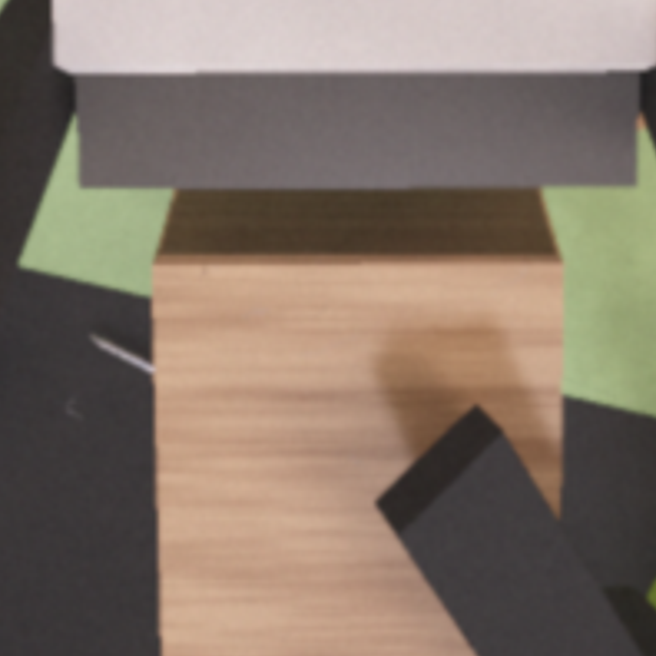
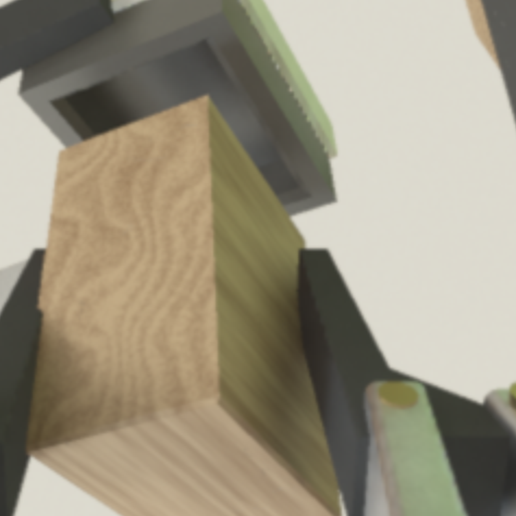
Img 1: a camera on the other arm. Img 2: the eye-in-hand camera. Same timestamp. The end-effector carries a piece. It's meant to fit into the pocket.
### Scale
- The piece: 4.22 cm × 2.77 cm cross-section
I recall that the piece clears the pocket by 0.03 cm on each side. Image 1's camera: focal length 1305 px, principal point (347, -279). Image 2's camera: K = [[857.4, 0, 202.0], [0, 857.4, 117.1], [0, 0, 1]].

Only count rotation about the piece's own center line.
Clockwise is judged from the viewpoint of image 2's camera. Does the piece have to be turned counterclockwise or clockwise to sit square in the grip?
Clockwise
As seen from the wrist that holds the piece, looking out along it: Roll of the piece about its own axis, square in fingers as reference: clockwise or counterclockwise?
Counterclockwise
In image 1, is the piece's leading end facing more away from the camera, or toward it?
Toward
